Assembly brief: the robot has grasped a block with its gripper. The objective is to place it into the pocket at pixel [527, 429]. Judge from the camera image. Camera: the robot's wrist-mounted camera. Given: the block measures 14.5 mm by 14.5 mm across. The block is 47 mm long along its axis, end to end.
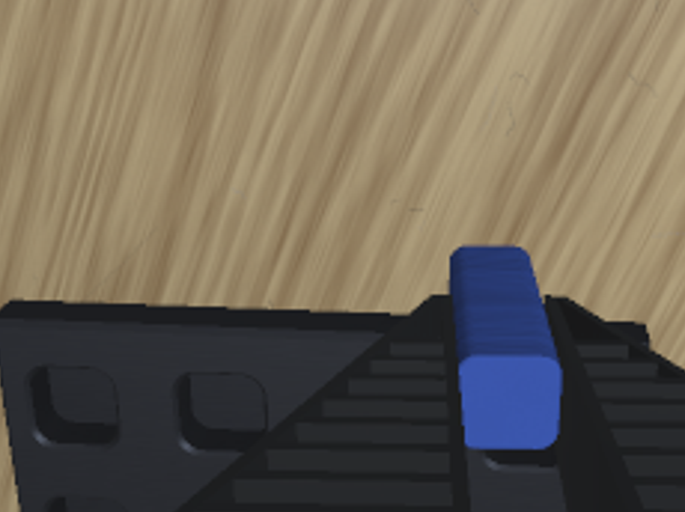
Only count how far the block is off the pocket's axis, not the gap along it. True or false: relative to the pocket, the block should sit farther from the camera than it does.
True

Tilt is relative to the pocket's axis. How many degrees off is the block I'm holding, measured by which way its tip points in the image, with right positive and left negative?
-4°

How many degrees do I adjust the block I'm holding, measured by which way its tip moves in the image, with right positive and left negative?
4°

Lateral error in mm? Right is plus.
-7 mm

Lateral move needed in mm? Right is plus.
7 mm
